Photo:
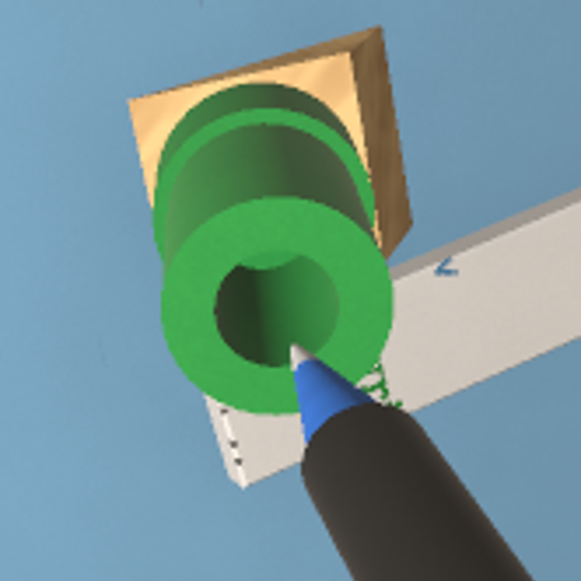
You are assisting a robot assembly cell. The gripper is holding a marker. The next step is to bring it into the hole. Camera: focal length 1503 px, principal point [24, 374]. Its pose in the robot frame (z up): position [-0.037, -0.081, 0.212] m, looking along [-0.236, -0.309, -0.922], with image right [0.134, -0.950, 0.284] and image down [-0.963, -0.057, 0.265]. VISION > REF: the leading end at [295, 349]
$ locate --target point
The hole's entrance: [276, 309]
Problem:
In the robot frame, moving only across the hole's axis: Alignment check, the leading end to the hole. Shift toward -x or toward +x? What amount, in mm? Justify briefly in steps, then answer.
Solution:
Move to the right ≈ -1.4 mm, along [0.32, -0.86, 0.39]
Move away from the viewer ≈ -2.2 mm, along [-0.93, -0.35, -0.01]
x: -1.4 × 0.32 + -2.2 × -0.93 = 1.6 mm
=> 1.6 mm +x
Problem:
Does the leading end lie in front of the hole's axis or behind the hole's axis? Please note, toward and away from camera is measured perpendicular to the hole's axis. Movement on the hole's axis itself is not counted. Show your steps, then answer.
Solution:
Leading end at [295, 349], hole at [276, 309]
Gap along the axis ≈ 7.7 mm
Pushed straight in, it lands at [291, 325]
Its miss has a component of 18.5 px away from the viewer
Scale that way ≈ 8.24 px/mm
Offset = 18.5 / 8.24 = 2.2 mm
=> Behind
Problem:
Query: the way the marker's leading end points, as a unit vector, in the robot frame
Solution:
[0.16, -0.19, -0.97]
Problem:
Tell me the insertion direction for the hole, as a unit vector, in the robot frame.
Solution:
[0.15, -0.37, -0.92]
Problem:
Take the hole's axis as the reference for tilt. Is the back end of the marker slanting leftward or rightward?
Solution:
It slants rightward.
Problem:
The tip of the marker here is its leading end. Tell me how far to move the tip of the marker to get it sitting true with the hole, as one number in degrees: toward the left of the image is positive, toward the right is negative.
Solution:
-10°
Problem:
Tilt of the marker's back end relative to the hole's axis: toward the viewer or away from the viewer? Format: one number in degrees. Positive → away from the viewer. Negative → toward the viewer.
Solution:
4
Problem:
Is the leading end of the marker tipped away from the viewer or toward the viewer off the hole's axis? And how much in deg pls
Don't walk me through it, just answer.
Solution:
4° toward
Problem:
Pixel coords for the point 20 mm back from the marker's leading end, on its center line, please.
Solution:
[344, 427]
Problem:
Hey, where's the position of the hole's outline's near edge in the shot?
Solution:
[266, 251]
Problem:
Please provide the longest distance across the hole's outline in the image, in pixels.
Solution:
125
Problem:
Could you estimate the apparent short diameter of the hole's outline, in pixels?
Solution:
116
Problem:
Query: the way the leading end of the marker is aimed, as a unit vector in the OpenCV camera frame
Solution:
[-0.07, -0.40, 0.91]
